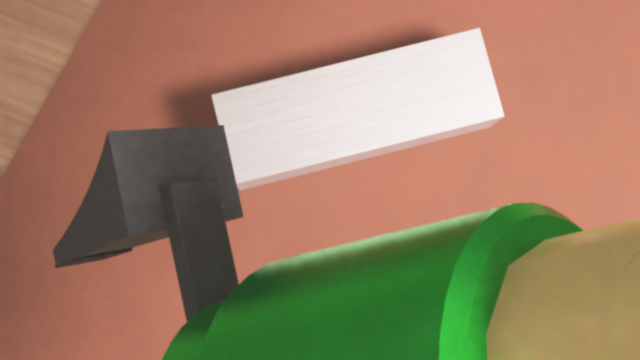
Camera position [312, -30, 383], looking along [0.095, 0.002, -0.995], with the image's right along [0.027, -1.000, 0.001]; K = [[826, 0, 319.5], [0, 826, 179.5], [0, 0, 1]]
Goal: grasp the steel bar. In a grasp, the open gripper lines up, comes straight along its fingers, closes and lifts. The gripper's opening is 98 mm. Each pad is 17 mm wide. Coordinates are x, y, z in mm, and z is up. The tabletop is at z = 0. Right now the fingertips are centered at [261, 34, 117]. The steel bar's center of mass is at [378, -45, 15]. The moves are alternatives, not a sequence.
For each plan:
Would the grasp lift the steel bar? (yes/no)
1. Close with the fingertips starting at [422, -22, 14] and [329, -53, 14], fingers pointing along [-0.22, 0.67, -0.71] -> yes
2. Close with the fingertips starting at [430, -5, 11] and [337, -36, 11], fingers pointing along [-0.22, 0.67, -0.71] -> yes
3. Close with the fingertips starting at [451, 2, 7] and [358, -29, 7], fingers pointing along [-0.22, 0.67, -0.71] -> no
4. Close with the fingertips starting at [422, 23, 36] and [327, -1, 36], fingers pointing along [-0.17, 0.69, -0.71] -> no
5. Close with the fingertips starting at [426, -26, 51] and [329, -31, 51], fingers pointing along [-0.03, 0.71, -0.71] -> no
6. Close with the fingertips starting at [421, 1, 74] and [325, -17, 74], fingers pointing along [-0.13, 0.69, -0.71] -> no
